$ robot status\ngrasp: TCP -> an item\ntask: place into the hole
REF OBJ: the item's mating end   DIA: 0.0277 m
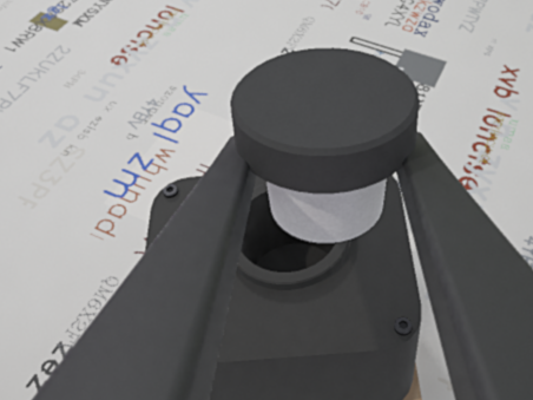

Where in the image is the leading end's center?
(326, 201)
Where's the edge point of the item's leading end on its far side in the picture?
(321, 166)
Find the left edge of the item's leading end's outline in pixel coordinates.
(271, 206)
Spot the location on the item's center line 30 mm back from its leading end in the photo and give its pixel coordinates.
(324, 94)
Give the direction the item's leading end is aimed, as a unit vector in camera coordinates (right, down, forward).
[0.03, 0.78, 0.62]
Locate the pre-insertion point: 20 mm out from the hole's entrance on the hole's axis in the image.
(280, 181)
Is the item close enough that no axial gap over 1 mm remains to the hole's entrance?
No
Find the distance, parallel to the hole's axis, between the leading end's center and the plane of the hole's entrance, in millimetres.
26 mm
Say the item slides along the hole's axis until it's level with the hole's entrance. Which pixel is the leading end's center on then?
(330, 261)
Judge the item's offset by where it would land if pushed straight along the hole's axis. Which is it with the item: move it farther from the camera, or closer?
Move it farther from the camera, 12 mm.
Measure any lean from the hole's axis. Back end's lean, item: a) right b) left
a
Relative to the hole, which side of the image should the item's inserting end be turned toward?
Right
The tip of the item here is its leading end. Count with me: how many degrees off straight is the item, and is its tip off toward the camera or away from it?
9.6 degrees, toward the camera.
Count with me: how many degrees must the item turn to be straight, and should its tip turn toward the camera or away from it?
9.6 degrees, away from the camera.
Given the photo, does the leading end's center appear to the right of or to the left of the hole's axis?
Right
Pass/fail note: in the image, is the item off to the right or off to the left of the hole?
Off to the right
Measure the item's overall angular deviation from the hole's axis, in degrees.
9.8 degrees
